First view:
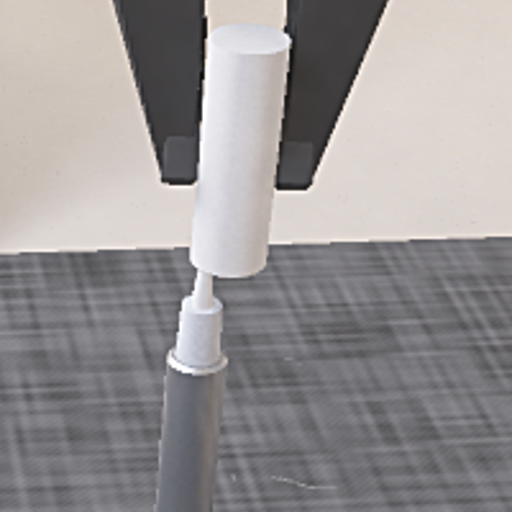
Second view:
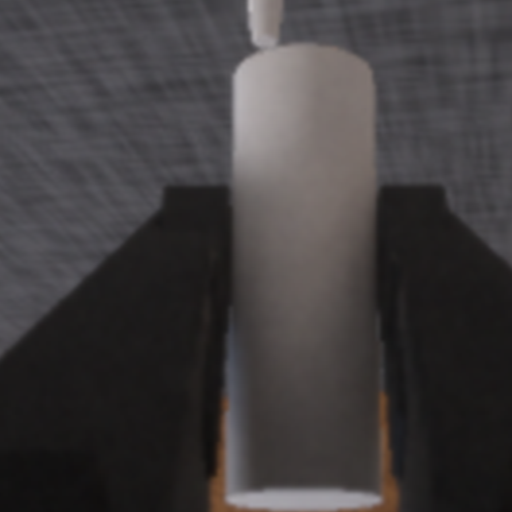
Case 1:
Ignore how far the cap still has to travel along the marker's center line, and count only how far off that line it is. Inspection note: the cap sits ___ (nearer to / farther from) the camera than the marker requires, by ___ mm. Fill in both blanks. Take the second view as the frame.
Farther from, 1.3 mm
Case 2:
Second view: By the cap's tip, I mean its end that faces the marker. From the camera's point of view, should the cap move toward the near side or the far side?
Toward the near side.
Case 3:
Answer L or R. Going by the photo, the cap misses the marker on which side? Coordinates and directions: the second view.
R
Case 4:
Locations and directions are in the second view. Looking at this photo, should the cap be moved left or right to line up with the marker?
It should be moved left.
